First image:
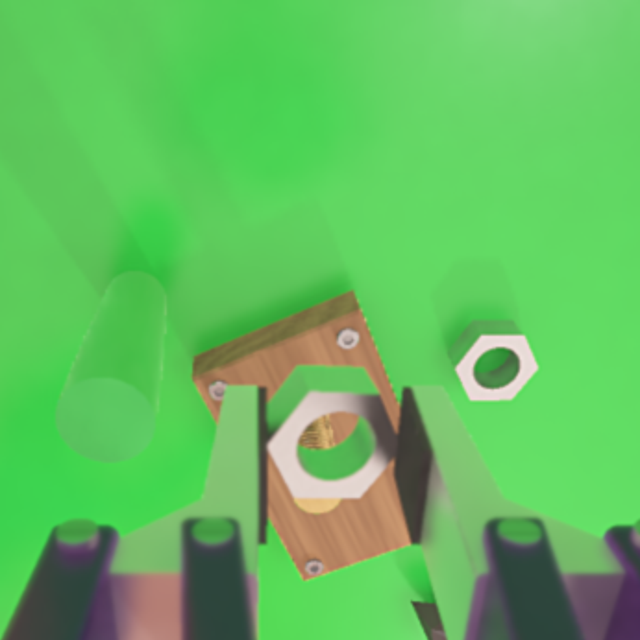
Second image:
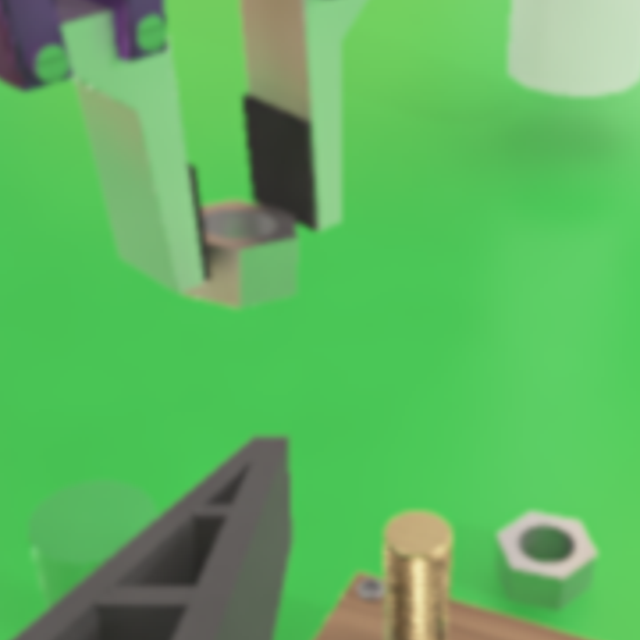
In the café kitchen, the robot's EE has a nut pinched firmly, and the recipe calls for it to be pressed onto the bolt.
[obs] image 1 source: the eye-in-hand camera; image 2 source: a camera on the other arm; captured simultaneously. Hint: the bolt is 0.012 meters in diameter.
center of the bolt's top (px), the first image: (318, 494)
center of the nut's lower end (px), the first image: (321, 416)
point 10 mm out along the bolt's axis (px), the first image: (322, 521)
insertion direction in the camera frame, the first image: [-0.03, -0.54, 0.84]
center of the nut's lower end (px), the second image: (237, 281)
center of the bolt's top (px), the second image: (418, 532)
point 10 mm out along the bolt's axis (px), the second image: (419, 486)
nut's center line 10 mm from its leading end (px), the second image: (237, 224)
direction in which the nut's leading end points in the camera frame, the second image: [-0.08, 0.83, 0.56]
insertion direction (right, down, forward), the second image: [-0.02, 0.77, 0.64]
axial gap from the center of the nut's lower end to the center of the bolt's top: 32.8 mm
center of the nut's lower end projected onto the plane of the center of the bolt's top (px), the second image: (250, 437)
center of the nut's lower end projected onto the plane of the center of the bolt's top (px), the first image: (306, 334)
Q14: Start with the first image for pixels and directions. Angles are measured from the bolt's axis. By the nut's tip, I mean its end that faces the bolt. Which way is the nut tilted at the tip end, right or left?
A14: Left
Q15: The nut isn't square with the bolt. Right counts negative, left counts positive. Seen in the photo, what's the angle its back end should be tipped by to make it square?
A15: 7°
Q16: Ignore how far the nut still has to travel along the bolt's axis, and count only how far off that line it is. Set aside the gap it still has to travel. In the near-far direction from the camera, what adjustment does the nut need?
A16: Move it farther from the camera.
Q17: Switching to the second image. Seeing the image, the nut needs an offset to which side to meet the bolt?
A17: The right
